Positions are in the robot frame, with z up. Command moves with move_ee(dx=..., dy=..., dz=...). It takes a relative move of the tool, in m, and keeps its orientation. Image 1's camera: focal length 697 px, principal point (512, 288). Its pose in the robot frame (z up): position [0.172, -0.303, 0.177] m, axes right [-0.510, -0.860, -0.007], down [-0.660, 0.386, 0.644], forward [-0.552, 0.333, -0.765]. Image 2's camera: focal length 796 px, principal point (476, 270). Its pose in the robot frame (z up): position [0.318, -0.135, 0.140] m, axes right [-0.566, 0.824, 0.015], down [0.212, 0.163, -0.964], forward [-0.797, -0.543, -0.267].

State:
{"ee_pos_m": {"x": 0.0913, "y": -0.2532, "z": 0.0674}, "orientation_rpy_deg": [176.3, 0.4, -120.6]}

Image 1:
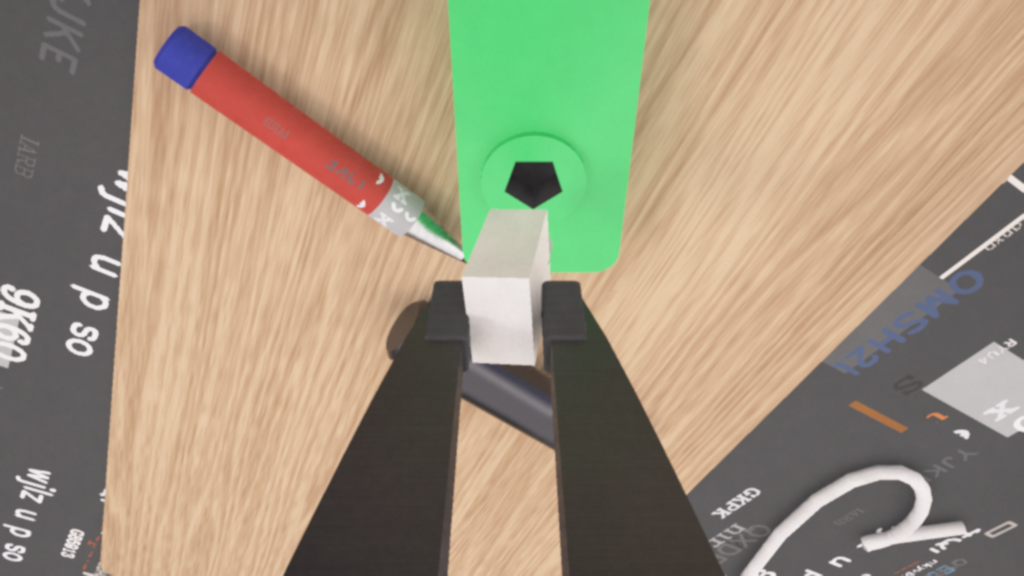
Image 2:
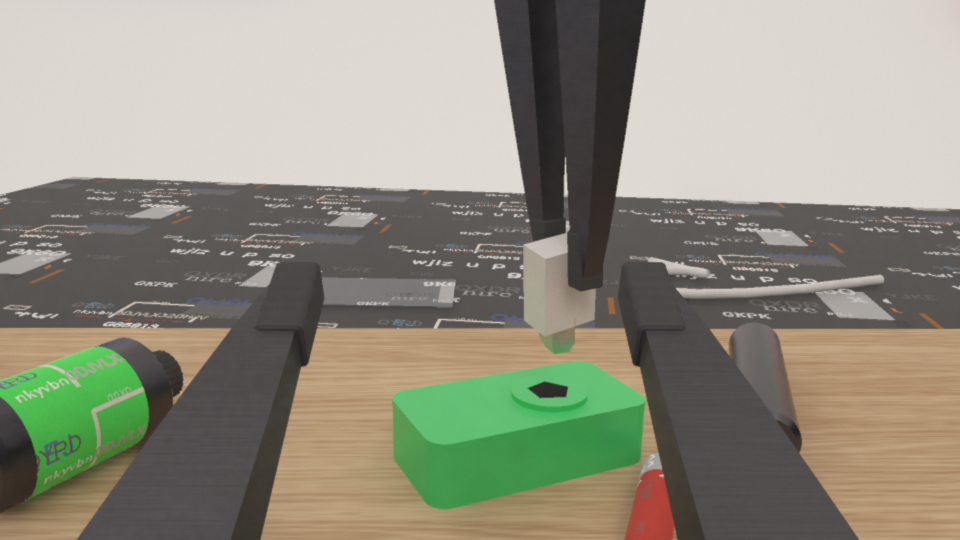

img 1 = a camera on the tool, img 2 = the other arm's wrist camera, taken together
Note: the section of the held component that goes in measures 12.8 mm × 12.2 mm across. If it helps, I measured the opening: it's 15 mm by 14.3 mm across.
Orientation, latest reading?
[176.3, 0.4, -120.6]

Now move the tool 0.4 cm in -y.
move_ee(dx=0.0000, dy=-0.0040, dz=0.0000)
